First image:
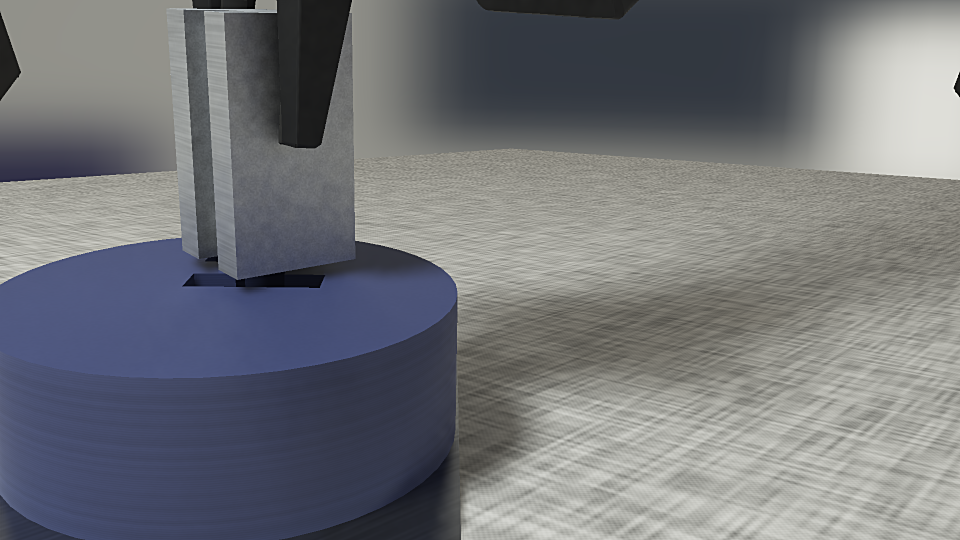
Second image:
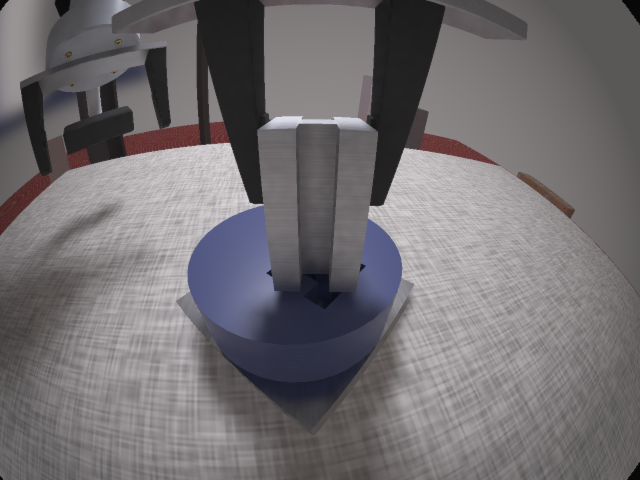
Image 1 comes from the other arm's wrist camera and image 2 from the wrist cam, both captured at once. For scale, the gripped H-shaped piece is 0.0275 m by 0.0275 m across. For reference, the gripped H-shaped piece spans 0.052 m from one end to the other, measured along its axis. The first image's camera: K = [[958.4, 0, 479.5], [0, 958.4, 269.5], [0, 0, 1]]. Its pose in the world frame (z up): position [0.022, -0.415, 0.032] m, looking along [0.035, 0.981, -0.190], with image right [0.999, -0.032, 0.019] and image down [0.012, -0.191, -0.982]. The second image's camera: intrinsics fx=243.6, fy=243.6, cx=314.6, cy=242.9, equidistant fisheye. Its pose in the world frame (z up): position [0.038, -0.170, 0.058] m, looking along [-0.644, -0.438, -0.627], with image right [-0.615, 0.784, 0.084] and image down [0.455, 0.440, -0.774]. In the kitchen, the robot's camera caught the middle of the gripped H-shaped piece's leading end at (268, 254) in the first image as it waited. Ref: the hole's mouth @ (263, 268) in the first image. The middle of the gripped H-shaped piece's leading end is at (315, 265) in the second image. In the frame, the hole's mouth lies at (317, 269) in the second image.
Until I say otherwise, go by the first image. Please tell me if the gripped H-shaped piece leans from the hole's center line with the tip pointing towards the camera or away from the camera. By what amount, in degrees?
0°
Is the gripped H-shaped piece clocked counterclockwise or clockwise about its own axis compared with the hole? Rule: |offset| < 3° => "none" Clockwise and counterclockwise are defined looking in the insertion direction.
counterclockwise
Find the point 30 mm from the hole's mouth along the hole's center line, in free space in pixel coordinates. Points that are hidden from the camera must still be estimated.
(257, 131)
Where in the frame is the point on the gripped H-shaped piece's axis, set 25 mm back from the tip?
(263, 140)
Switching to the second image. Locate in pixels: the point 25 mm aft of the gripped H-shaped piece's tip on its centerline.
(316, 205)
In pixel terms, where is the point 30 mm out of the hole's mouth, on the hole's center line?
(318, 198)
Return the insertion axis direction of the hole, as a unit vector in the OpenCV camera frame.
[-0.01, 0.81, 0.58]
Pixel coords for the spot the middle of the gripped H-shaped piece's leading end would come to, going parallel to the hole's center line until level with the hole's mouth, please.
(315, 271)
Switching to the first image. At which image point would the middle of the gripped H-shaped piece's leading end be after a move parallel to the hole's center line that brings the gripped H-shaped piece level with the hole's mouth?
(268, 268)
